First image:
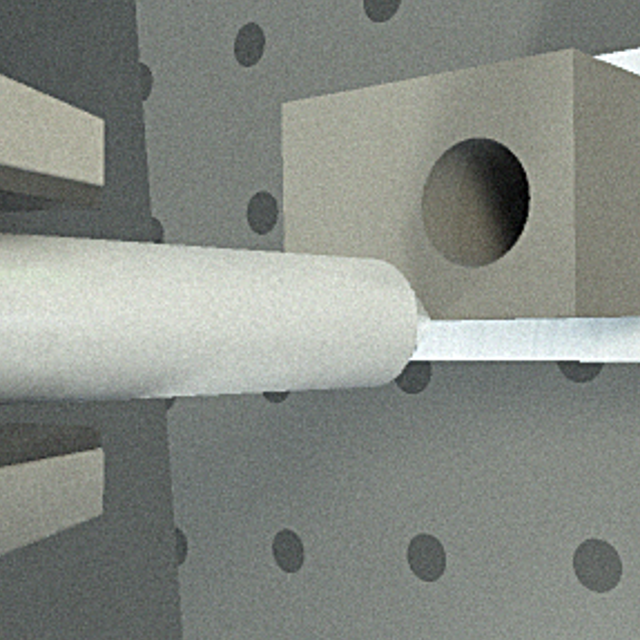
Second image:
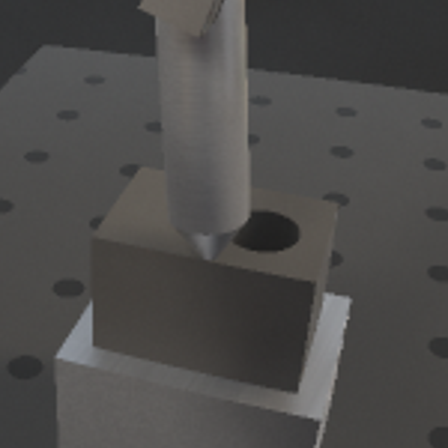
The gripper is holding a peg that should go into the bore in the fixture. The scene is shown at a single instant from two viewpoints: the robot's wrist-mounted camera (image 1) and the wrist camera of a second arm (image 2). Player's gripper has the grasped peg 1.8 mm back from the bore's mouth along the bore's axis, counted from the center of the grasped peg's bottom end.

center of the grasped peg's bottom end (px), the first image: [420, 323]
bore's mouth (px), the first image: [473, 202]
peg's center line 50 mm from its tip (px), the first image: [131, 320]
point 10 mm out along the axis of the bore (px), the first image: [433, 197]
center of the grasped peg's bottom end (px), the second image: [209, 255]
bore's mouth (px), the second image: [262, 230]
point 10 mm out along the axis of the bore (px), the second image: [266, 194]
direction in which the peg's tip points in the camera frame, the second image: [0.08, 0.91, 0.41]
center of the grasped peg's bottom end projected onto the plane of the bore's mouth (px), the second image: [209, 262]
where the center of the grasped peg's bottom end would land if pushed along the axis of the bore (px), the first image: [427, 323]
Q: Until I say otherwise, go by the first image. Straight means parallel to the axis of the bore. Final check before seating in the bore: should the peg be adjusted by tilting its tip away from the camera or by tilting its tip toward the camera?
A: It should be adjusted by tilting its tip 6° away from the camera.
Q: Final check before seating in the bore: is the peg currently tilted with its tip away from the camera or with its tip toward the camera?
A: It is tilted with its tip 6° toward the camera.
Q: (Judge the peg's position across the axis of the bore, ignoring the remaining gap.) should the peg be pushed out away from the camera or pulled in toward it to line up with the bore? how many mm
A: pulled in toward the camera, 6.7 mm
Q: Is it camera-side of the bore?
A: No.
